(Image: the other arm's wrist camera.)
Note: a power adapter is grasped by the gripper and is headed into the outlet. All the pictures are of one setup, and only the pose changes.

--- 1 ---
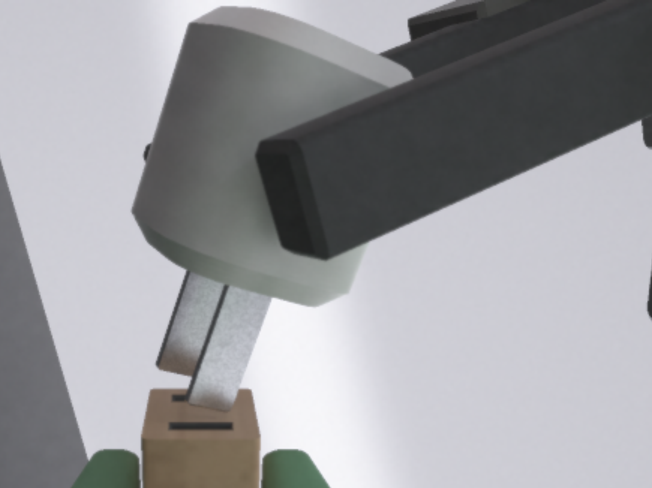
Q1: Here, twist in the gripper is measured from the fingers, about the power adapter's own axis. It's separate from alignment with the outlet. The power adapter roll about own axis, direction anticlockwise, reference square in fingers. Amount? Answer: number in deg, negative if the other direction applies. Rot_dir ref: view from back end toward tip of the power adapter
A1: 2
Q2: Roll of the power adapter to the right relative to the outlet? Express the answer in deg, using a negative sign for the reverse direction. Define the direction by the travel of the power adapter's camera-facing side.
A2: 21
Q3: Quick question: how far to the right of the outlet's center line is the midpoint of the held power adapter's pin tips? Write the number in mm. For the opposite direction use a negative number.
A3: -1
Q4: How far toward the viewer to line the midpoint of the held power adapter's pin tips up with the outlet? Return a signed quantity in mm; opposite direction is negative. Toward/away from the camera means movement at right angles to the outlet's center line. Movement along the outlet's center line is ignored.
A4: 1
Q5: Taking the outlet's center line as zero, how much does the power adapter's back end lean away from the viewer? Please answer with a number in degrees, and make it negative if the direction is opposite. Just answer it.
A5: -1
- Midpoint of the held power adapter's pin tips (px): (190,389)

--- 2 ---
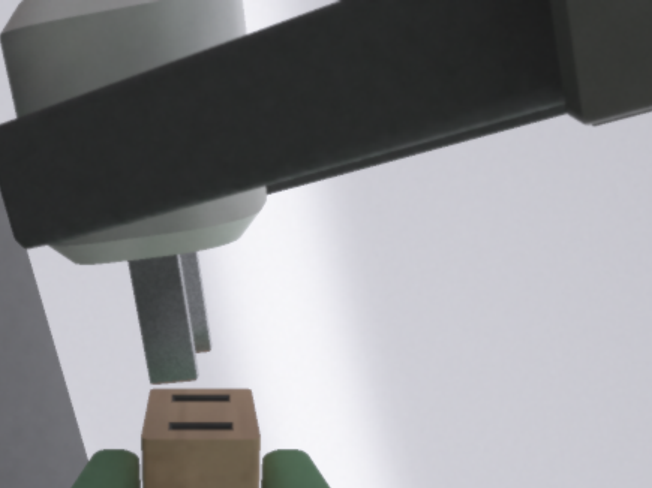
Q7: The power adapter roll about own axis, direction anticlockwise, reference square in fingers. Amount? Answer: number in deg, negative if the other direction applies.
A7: 14
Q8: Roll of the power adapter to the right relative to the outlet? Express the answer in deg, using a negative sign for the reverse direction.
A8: -9
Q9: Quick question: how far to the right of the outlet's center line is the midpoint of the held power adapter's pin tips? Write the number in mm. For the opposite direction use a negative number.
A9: -2
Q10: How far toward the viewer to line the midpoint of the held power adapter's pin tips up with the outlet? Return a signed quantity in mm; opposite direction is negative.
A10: 1
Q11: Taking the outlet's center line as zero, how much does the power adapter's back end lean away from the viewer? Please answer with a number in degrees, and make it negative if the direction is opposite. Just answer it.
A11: -2
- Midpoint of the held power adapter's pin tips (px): (183,366)

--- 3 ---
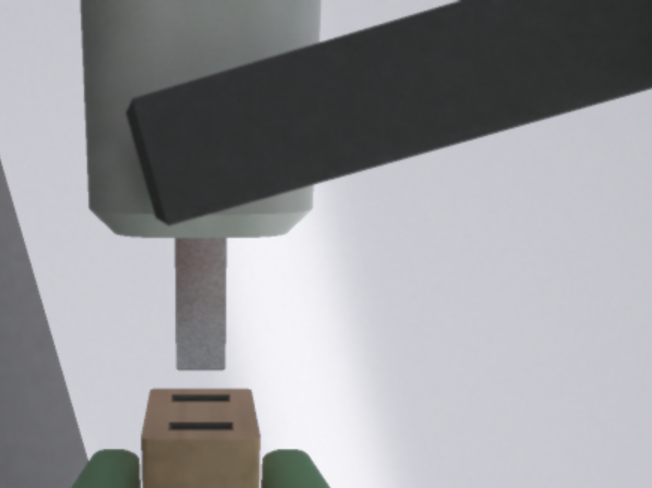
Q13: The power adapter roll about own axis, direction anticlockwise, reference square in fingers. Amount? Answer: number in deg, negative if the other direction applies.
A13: 0
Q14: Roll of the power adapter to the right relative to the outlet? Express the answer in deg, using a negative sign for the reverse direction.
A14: 0
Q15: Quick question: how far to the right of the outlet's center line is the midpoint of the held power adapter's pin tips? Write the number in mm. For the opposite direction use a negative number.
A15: 0
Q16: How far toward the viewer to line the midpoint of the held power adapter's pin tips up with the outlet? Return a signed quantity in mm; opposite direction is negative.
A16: 0
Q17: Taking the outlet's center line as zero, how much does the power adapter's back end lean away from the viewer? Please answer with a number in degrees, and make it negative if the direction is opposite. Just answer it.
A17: 0
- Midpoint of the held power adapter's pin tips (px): (200,357)

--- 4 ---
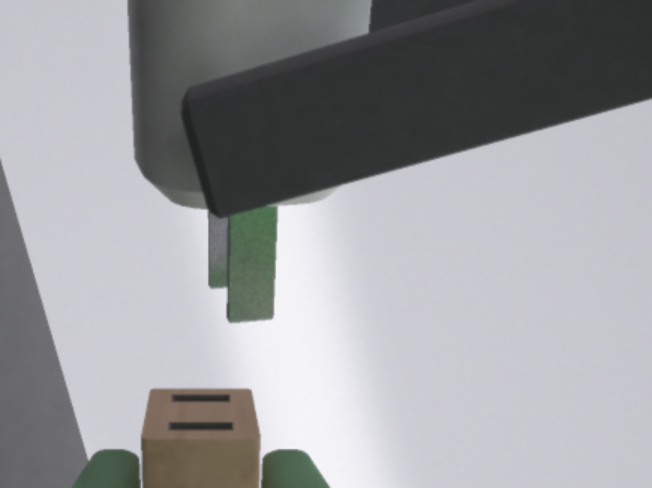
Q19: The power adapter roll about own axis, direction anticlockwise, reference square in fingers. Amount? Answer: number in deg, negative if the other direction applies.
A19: 11
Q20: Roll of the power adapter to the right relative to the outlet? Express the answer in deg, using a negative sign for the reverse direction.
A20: 11
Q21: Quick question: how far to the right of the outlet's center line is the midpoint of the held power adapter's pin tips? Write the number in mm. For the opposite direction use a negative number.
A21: 5
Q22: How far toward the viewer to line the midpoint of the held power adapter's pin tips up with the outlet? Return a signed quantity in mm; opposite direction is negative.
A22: 11
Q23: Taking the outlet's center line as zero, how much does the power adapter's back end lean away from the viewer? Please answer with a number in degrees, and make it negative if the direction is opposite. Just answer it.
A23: -12
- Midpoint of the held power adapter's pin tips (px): (239,303)

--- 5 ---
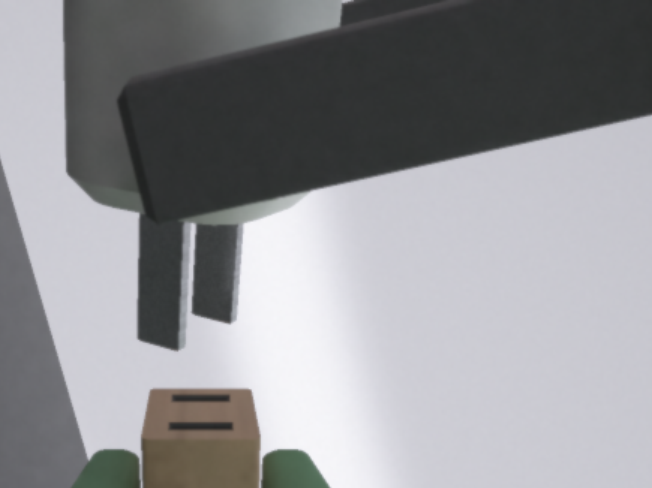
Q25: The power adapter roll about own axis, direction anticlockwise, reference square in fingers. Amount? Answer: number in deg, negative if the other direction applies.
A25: -32
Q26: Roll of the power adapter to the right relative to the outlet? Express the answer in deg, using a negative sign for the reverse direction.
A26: -32
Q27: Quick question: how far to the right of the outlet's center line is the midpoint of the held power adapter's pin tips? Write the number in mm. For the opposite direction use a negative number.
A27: -2
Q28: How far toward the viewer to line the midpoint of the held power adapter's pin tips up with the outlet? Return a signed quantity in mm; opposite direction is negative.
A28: -3
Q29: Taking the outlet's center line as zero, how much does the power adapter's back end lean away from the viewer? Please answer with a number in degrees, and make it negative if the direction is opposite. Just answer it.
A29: -8
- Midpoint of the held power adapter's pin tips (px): (188,331)

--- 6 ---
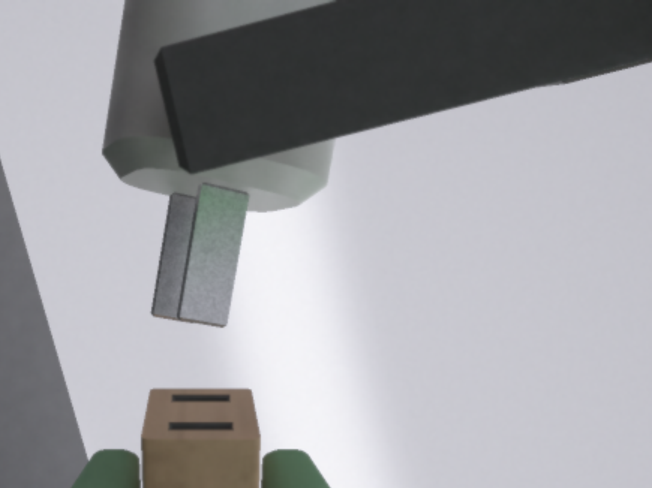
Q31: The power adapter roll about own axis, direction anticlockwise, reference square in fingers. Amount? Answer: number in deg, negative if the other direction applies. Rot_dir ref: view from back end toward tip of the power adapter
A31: 16
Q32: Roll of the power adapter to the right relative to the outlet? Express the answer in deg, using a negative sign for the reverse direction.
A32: 17
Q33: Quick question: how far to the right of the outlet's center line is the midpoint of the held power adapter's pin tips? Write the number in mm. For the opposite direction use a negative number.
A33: -2
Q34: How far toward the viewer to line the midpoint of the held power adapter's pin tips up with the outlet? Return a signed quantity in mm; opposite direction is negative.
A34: 0
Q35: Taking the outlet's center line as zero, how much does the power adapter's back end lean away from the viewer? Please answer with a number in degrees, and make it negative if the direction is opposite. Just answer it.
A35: 12
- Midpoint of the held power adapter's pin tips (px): (186,322)

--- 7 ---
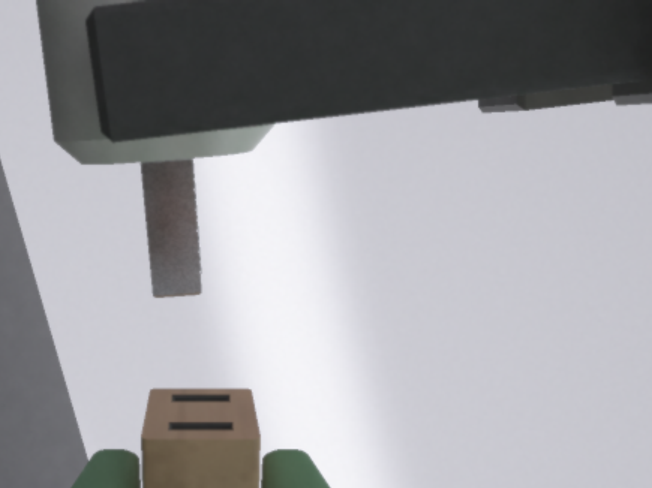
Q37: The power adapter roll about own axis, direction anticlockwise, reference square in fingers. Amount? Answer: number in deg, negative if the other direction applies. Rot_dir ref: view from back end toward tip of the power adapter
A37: 0
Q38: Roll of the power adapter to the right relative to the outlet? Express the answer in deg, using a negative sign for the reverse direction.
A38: 0
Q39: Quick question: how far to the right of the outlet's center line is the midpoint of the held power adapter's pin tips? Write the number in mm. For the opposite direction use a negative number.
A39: -3
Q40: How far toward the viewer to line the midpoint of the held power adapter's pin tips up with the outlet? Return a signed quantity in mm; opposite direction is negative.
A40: 4
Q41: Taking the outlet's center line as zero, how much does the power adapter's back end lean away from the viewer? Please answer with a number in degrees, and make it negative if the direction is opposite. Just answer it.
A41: -2
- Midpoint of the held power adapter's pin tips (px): (178,285)
